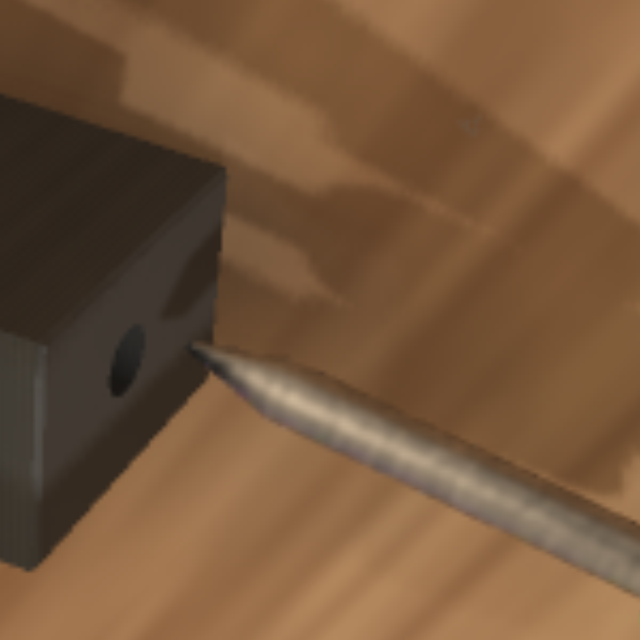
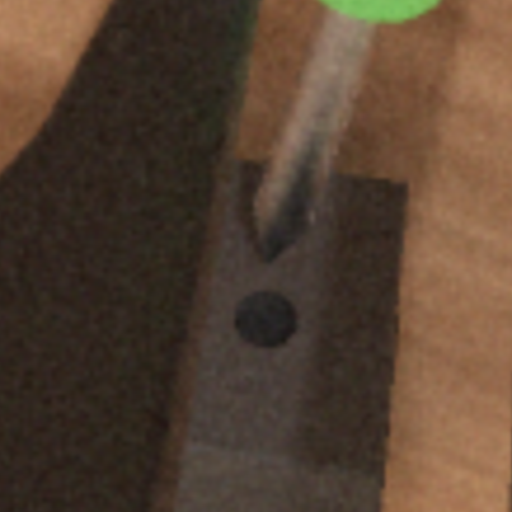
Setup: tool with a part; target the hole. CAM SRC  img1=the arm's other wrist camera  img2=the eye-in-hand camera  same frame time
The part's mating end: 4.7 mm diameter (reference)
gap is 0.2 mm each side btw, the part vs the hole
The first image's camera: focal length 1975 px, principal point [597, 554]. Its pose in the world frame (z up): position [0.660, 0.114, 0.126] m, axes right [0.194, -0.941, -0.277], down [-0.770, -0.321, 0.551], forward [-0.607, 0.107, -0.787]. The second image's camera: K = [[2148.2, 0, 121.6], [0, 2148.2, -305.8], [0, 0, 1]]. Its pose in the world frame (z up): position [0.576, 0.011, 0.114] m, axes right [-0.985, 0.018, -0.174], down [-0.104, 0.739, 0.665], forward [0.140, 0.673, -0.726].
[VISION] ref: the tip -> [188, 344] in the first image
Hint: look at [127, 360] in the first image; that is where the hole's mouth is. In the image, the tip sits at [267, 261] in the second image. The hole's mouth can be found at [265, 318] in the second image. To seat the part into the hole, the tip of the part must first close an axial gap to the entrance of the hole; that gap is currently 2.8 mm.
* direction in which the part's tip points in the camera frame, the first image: [-0.90, -0.43, 0.01]
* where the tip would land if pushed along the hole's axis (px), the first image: [150, 332]
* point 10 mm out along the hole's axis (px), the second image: [269, 247]
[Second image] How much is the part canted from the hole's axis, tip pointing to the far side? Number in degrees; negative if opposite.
0.4
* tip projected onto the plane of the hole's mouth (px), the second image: [266, 280]
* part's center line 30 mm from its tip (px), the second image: [344, 30]
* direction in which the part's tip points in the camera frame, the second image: [-0.13, 0.72, 0.68]
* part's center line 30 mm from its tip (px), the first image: [581, 533]
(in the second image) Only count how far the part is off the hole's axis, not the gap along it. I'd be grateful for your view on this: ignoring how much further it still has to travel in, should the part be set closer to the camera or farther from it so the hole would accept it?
closer
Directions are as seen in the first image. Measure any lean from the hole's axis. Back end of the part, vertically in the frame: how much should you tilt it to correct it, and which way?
6.9°, up
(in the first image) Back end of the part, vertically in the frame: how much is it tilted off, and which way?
6.9°, down
